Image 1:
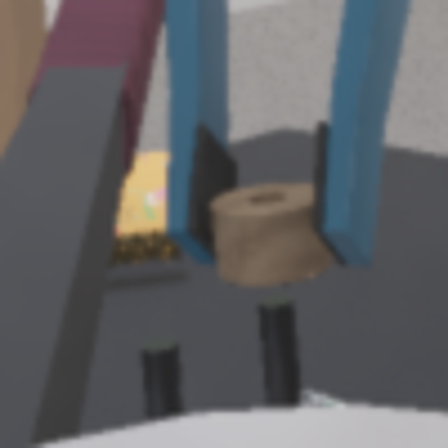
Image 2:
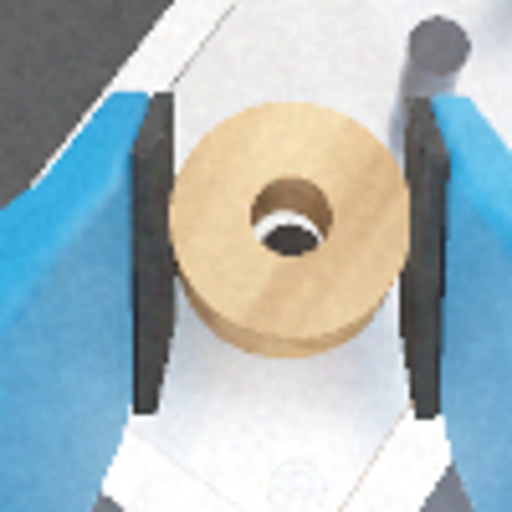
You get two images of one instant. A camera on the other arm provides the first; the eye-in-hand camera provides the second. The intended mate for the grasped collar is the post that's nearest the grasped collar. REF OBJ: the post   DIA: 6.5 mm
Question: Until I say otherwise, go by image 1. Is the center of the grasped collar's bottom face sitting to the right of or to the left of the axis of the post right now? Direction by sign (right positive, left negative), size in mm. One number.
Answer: +0.6
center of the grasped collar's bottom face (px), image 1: (276,268)
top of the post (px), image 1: (275,300)
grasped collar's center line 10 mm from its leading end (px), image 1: (269,212)
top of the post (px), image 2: (289,256)
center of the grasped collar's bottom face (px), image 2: (285,248)
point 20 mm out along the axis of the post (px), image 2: (292,203)
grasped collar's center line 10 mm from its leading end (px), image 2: (290,223)
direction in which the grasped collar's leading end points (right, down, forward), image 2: [-0.02, 0.32, 0.95]
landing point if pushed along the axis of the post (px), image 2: (284,261)
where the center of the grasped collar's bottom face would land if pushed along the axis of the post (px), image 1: (278,299)
